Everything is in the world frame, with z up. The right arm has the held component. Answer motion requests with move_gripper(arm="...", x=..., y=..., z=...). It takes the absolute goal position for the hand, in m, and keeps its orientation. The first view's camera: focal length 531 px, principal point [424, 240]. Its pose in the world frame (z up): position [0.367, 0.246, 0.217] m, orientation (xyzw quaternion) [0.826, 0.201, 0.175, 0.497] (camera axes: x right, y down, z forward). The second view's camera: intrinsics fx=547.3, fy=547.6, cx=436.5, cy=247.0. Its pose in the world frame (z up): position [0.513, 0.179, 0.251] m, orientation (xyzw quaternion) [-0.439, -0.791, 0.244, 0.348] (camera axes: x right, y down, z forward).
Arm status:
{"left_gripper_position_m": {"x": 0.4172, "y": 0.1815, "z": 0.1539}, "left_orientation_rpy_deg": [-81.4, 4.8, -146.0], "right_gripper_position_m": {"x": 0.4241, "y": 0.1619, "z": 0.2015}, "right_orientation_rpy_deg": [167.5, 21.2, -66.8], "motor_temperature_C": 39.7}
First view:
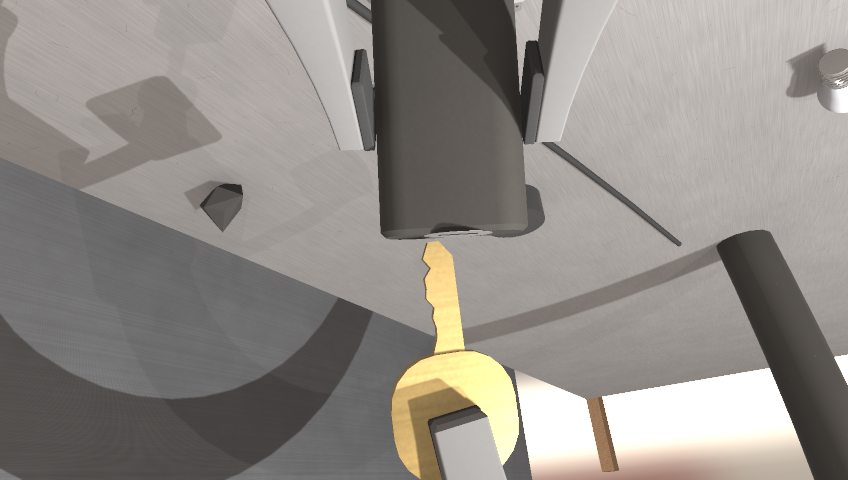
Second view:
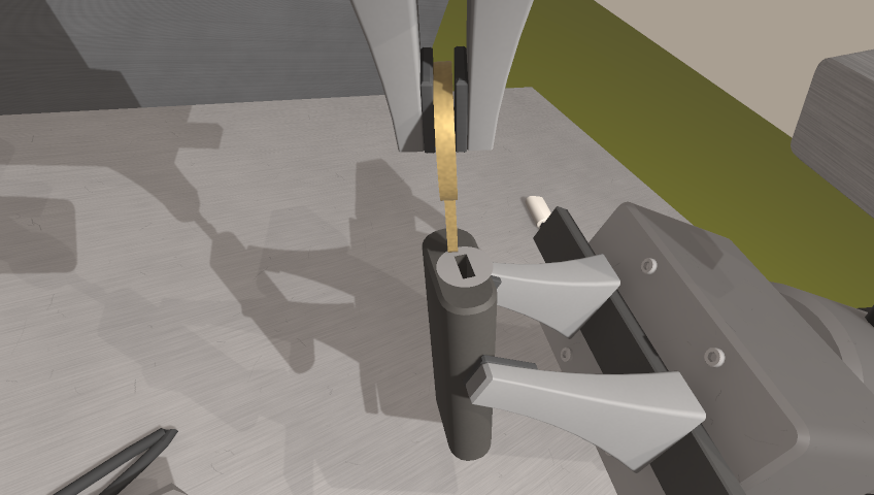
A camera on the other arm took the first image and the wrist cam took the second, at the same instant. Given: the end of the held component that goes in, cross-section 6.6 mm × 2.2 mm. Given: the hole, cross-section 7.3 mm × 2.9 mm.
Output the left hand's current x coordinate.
0.4172 m

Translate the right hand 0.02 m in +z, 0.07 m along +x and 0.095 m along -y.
move_gripper(arm="right", x=0.4941, y=0.0669, z=0.2215)
